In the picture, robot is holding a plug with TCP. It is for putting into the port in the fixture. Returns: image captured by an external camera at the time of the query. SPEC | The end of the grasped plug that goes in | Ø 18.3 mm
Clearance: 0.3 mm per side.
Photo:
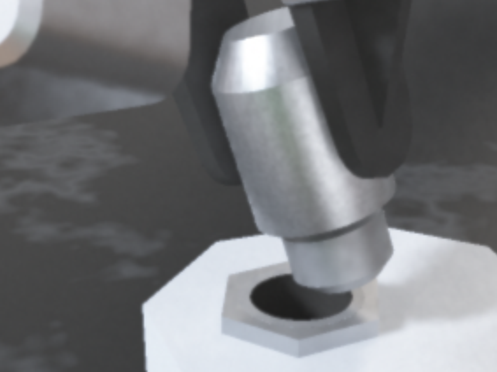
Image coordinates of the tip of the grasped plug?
(347, 275)
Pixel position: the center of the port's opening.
(301, 296)
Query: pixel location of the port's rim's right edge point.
(352, 297)
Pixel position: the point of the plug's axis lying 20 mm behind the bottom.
(316, 172)
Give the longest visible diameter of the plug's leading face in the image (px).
72 px
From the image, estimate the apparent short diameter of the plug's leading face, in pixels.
29 px
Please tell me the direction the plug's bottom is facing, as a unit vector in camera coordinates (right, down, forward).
[0.29, 0.85, 0.43]
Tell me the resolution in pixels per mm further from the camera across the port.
2.6
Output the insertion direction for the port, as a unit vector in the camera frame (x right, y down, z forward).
[0.00, 0.86, 0.50]
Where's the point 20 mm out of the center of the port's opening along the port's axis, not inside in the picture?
(301, 195)
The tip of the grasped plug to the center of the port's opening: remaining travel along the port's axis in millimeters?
6 mm
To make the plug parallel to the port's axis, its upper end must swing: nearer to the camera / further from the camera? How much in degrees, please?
nearer, 2.7°
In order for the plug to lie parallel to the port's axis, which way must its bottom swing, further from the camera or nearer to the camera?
further
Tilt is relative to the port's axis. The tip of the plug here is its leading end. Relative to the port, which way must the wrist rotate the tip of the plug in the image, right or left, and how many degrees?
Left, 16.6 degrees
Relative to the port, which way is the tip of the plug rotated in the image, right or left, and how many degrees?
Right, 16.6 degrees
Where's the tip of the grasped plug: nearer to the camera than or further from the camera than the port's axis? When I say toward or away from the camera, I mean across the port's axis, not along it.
nearer
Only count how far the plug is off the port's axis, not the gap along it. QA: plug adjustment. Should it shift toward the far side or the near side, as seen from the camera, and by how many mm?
Far side, 4 mm
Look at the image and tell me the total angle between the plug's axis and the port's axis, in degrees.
16.8°
